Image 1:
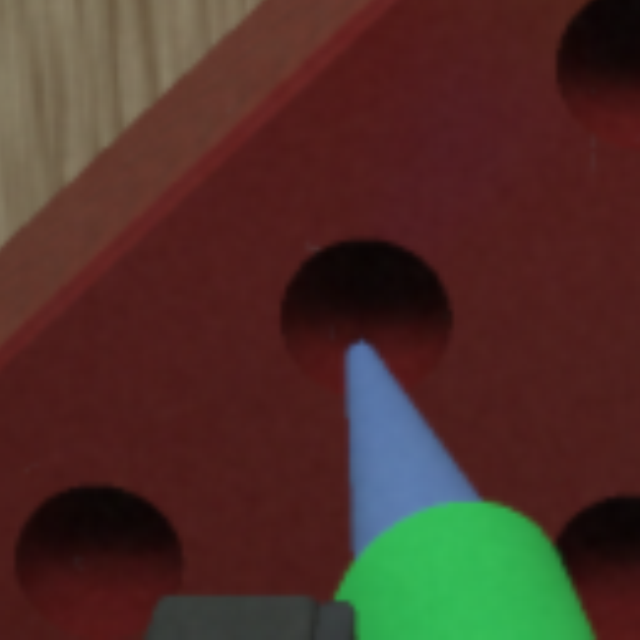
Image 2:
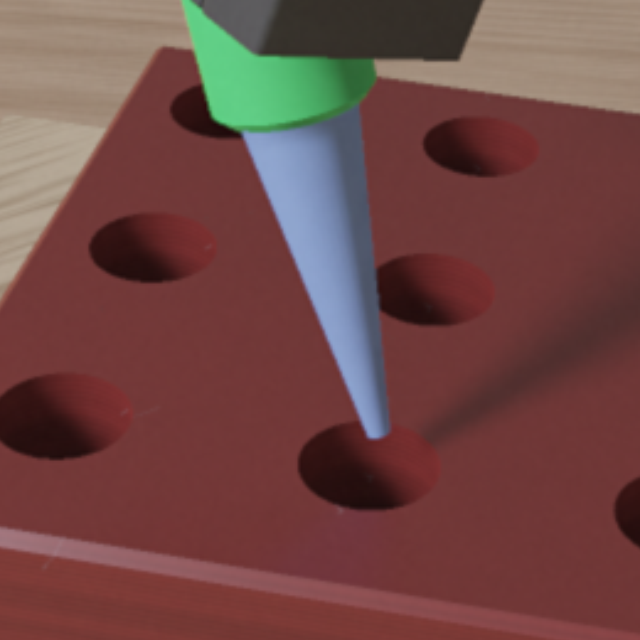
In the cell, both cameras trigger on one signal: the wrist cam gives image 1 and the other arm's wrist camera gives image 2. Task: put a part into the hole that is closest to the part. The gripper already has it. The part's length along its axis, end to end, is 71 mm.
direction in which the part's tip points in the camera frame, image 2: [0.19, 0.88, 0.43]
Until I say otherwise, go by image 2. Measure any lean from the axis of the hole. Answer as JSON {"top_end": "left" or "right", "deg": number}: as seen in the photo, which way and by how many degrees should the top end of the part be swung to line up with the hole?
{"top_end": "right", "deg": 15}
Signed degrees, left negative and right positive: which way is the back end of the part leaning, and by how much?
-15°
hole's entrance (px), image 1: x=366, y=319
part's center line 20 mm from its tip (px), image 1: x=411, y=510
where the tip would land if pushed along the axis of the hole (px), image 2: x=377, y=461
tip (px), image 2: x=378, y=432
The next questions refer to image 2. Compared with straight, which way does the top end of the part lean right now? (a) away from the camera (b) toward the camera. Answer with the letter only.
a
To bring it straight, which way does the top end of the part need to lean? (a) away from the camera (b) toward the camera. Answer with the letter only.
b
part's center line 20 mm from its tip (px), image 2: x=326, y=223
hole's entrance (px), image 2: x=369, y=464
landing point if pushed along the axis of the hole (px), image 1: x=366, y=330
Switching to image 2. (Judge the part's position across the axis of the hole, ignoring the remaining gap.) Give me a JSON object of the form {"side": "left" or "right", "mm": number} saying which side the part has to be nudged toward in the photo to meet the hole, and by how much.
{"side": "left", "mm": 1}
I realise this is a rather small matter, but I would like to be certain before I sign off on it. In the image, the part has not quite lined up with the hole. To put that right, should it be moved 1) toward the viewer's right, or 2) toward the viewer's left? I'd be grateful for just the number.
2
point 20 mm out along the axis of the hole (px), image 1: x=321, y=502
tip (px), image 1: x=360, y=357
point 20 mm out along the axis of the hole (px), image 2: x=376, y=276
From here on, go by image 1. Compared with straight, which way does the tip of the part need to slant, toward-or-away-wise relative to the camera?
Toward the camera
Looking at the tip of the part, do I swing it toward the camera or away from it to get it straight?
Toward
